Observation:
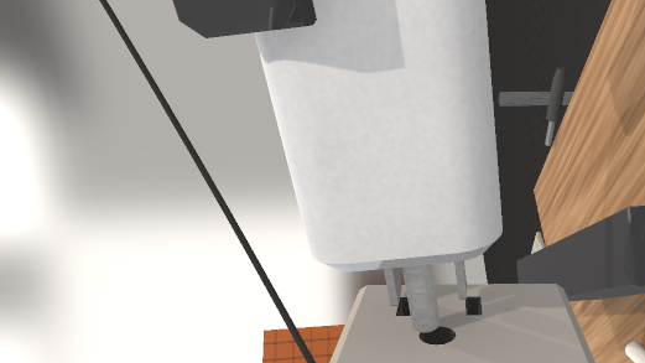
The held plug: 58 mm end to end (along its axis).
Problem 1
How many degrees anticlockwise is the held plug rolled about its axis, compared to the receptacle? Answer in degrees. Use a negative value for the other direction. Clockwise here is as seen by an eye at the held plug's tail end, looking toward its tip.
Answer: 0
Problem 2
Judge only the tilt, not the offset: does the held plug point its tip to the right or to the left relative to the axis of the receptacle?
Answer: Right
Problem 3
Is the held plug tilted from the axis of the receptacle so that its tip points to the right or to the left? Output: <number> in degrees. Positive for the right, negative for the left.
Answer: 6
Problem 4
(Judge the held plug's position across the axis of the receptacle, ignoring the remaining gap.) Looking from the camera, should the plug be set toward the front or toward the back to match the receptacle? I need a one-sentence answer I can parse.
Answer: It should be set toward the front.
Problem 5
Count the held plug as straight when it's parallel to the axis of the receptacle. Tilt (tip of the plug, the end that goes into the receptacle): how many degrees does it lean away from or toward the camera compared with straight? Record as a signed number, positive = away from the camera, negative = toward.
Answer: 4°
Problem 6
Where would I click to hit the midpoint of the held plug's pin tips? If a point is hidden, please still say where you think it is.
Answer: (428, 309)
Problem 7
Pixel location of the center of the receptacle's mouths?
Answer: (438, 318)
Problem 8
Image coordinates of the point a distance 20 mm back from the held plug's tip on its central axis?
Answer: (412, 205)
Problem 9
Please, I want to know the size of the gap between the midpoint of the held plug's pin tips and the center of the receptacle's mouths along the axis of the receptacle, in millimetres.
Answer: 1
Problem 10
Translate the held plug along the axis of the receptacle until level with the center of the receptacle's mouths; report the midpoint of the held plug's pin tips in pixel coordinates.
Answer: (428, 313)
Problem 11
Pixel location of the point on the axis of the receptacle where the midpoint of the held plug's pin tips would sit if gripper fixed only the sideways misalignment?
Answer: (438, 314)
